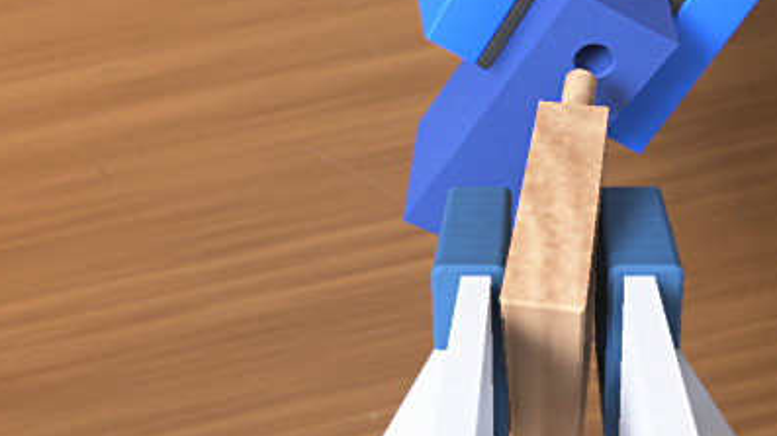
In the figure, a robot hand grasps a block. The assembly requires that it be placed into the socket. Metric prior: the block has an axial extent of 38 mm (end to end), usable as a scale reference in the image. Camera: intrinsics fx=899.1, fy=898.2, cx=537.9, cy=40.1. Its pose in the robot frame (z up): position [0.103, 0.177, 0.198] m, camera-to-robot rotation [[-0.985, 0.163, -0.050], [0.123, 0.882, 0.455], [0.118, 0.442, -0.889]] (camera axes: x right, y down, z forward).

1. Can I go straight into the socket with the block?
No. Tilt the block's back end 9° to the right and 6° toward the viewer, pivoting on its leading end. Roll it 32° clockwise, as seen from its back end. Shift the block 7 mm to the left and 2 mm toward the viewer. Then guide it straight in.
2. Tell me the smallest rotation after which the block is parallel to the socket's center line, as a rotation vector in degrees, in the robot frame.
[5, -9, 1]
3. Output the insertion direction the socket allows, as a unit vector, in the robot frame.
[-0.13, -0.13, -0.98]
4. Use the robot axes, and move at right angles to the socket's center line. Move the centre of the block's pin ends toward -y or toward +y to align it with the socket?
-y
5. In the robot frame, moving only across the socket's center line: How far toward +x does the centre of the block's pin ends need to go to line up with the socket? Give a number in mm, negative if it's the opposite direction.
7
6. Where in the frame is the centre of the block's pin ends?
(578, 160)
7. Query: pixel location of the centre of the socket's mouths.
(531, 139)
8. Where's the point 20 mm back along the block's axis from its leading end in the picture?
(562, 276)
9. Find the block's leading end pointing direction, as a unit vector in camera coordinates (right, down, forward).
[0.14, -0.65, 0.75]
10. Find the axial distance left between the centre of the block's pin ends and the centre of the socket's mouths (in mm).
2
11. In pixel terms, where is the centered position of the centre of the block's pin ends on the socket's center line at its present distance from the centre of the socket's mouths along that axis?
(531, 149)
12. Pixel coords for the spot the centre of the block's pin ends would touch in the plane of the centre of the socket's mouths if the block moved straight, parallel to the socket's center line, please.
(578, 150)
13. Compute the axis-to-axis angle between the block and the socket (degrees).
11
